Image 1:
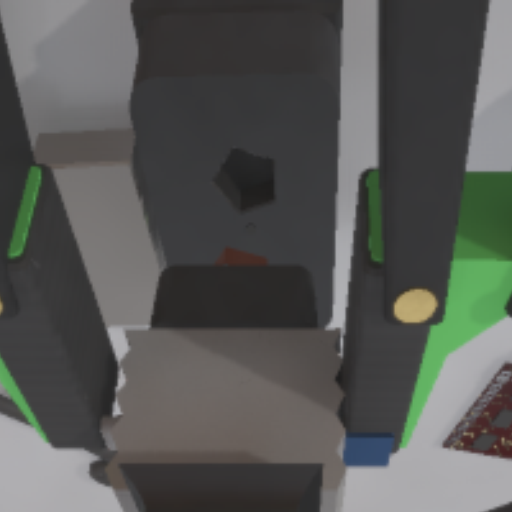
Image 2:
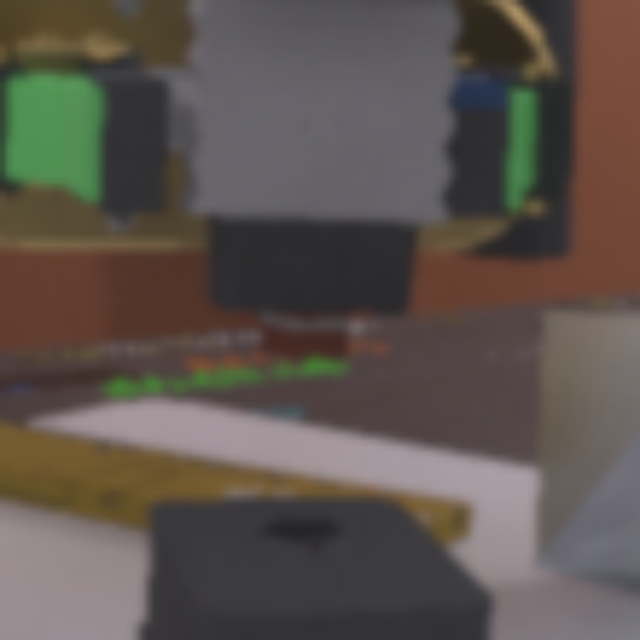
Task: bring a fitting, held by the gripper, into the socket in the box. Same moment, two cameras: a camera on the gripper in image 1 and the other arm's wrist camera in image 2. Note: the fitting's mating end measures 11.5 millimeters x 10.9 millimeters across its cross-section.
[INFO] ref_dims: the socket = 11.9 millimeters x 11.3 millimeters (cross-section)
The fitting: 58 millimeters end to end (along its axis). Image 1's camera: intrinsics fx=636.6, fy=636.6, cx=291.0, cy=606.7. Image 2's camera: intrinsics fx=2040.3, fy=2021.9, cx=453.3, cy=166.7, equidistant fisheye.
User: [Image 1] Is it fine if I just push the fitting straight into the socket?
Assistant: Yes. It's lined up and straight, so slide it straight in.
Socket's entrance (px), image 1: (246, 182)
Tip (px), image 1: (239, 275)
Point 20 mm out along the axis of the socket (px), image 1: (241, 259)
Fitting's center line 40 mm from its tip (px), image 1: (231, 471)
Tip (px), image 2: (305, 353)
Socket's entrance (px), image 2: (300, 528)
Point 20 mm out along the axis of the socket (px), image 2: (305, 381)
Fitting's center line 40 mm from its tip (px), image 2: (321, 46)
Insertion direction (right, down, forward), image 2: [-0.04, 1.00, 0.08]
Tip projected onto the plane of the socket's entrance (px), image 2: (299, 528)
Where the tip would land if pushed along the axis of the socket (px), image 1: (246, 182)
